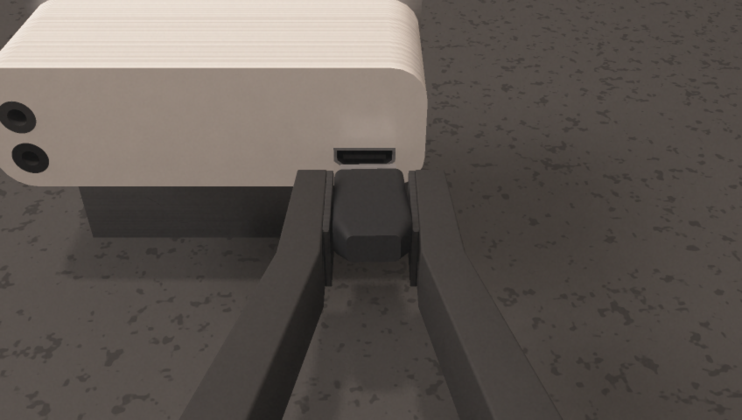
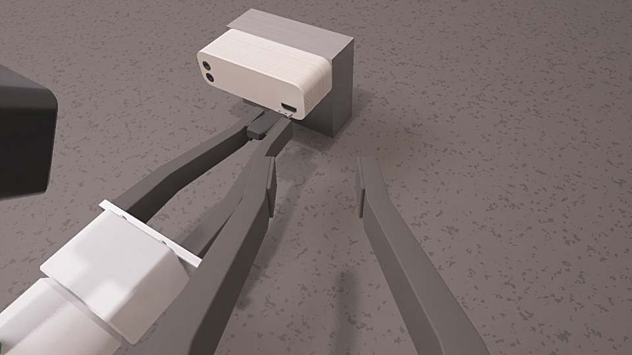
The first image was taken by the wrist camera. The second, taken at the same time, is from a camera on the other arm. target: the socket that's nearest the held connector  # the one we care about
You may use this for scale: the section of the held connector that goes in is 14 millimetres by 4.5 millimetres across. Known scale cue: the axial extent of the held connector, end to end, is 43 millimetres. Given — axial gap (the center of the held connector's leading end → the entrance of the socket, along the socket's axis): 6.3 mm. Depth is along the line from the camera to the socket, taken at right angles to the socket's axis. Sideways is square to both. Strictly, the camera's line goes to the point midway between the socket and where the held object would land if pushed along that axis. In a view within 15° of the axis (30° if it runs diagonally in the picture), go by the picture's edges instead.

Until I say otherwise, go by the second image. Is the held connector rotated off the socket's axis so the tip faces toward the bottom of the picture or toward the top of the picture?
Down
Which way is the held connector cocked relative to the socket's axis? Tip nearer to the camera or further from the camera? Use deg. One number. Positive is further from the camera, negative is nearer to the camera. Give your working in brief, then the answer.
If it were straight, the held connector would be seen about 54° from end-on
It's seen about 42° from end-on
Its rear end leans 54 - 42 = 12° nearer to the camera, so its tip points further from the camera
So: 12
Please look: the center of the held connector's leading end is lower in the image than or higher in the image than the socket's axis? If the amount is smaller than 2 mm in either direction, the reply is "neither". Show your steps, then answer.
Tip at (285, 112), socket at (289, 108)
Gap along the axis ≈ 6.3 mm
Pushed straight in, it lands at (289, 108)
Its miss has a component of 0.8 px toward the bottom of the picture
Scale that way ≈ 1.23 px/mm
Offset = 0.8 / 1.23 = 0.7 mm
So: neither
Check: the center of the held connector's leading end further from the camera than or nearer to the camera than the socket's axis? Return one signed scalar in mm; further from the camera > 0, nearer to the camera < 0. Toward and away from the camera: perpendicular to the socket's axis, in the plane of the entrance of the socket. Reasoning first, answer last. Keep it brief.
The second image: tip at (285, 112), socket at (289, 108)
The first image: tip at (367, 172), socket at (364, 158)
Let g be the gap along the axis, d the offset away from the second image's camera, and s the offset downward in the second image
s ≈ 0.7 mm
In the second image it looks 4.7 mm out along the axis: 0.8 g + 0.6 d = 4.7
In the first image it looks 0.9 mm across the axis (right is positive): -0.6 d + 0.8 s = 0.9
Solving: g = 6.3 mm, d = -0.6 mm
So: -0.6
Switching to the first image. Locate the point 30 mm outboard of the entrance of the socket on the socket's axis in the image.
(363, 231)
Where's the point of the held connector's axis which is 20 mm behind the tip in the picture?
(370, 203)
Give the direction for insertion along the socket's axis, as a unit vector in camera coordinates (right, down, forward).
[0.00, -0.61, 0.79]
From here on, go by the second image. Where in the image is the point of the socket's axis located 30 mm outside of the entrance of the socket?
(267, 129)
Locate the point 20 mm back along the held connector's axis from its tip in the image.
(271, 122)
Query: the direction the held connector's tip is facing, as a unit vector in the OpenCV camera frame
[0.50, -0.49, 0.71]
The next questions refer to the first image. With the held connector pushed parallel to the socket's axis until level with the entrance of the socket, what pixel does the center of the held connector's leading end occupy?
(367, 158)
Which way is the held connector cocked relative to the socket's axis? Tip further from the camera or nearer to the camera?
Further
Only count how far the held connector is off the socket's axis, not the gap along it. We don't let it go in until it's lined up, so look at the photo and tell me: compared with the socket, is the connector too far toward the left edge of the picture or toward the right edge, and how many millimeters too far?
Toward the right edge, 0.9 mm
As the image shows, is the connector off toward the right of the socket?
Yes
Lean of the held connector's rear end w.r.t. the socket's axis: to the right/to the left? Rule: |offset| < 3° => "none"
none
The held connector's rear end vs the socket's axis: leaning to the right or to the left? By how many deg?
2° right
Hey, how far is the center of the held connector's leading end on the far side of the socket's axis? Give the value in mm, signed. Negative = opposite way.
0.0
